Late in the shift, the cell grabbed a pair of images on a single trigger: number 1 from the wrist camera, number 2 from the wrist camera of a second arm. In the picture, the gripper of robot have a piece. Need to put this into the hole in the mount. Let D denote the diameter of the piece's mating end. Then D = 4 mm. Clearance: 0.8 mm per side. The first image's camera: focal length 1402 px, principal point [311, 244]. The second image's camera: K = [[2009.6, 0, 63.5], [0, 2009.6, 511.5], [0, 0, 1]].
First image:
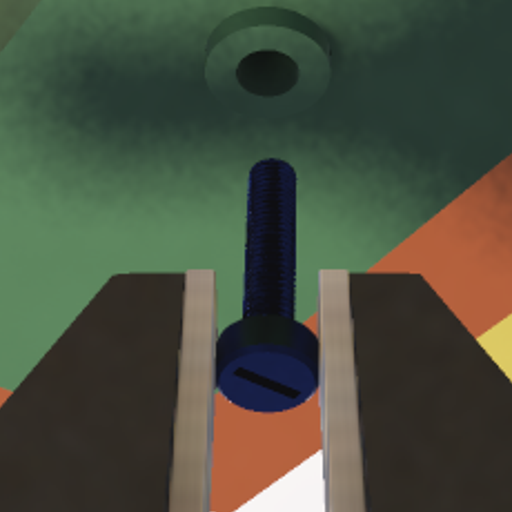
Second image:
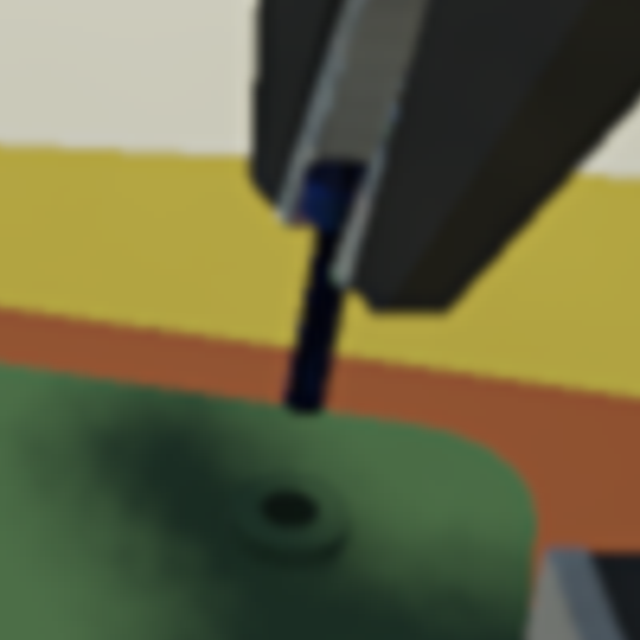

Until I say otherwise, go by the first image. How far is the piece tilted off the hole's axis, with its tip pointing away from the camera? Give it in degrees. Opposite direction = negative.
+4
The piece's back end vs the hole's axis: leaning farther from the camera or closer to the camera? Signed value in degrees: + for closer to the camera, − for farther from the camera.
+4
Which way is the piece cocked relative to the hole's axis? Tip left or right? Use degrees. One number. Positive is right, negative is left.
+1
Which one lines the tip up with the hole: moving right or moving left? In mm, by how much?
Left, 0.5 mm
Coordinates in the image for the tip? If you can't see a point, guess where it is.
[272, 175]
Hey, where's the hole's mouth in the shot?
[267, 73]
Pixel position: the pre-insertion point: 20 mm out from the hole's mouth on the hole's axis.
[266, 248]
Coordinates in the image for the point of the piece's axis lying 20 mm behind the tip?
[267, 362]
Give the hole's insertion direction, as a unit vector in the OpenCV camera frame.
[-0.01, -0.76, 0.65]
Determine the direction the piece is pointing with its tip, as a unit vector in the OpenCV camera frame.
[0.00, -0.71, 0.70]
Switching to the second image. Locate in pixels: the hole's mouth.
[290, 508]
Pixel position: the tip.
[303, 405]
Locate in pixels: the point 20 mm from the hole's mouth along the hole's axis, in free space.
[313, 323]
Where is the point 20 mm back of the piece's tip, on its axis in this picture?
[344, 197]
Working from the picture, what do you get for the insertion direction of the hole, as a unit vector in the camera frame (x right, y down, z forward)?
[-0.03, 0.77, 0.63]
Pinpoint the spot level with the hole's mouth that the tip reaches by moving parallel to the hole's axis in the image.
[290, 512]
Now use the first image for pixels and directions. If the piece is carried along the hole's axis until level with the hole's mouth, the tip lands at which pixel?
[273, 76]
